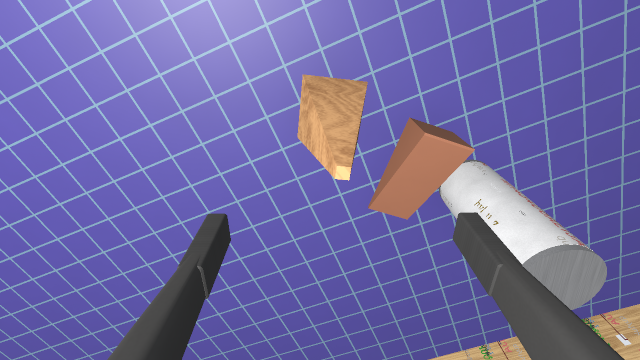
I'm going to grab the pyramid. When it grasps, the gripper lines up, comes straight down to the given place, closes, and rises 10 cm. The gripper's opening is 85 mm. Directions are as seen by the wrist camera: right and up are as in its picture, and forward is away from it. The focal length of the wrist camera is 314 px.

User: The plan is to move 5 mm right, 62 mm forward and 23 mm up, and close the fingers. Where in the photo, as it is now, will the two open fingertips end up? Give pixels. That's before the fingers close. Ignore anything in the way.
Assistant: (269, 171) and (417, 170)

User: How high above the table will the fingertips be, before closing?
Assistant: 111 mm

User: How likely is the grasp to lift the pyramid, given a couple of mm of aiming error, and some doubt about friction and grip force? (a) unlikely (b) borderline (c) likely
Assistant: c

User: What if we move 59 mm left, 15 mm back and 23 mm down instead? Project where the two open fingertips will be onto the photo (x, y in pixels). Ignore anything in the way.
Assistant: (35, 303) and (294, 301)

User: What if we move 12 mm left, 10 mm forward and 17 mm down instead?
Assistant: (207, 264) and (416, 263)
